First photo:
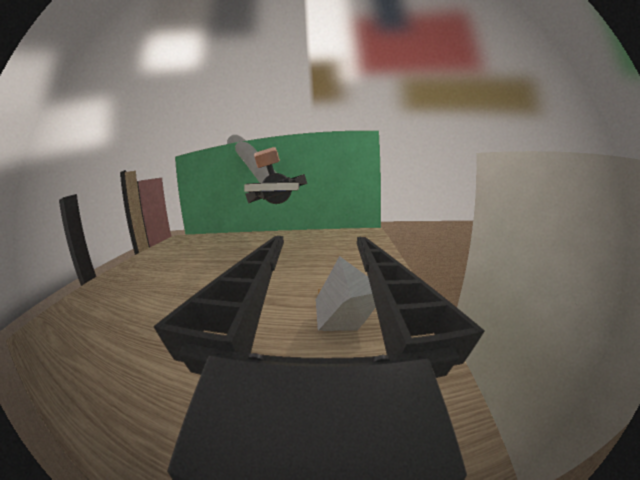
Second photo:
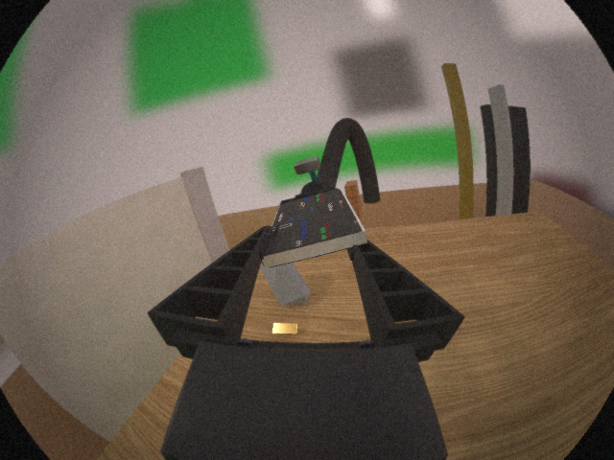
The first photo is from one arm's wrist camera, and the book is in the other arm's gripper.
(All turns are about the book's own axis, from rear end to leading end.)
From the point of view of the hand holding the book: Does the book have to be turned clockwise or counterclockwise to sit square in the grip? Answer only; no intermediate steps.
Clockwise
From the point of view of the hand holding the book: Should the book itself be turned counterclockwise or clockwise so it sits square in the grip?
Clockwise
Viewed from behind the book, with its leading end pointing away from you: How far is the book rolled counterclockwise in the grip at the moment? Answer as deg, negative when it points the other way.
+17
